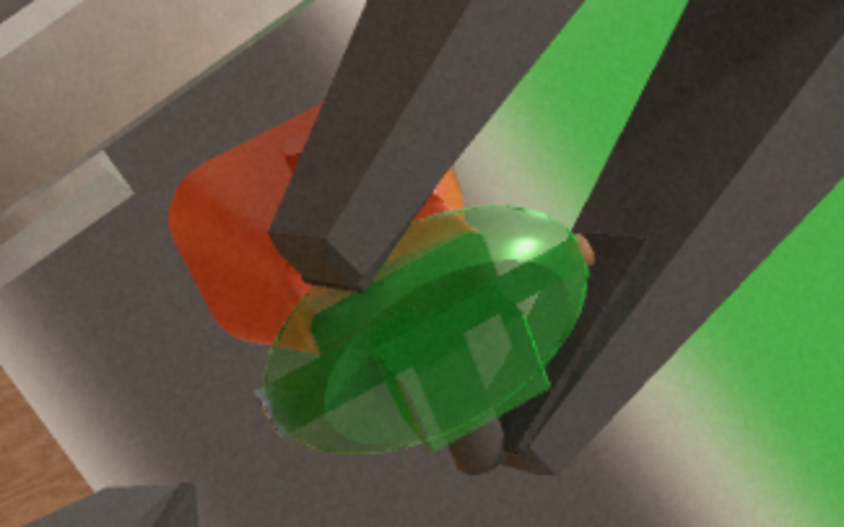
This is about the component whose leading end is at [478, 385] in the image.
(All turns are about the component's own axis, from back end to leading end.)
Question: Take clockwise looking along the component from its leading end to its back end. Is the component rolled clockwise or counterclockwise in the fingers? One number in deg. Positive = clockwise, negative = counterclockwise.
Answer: 18.0
